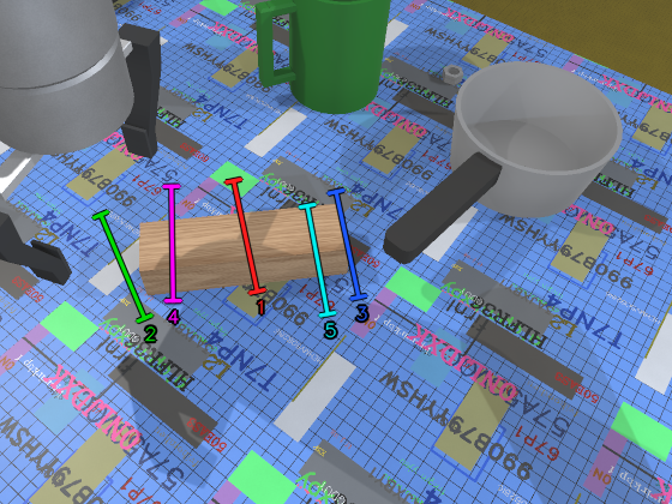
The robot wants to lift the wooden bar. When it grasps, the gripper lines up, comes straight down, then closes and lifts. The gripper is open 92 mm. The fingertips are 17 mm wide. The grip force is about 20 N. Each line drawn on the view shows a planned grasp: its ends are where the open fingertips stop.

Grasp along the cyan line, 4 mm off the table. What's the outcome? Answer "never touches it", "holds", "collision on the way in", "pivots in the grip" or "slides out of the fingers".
holds
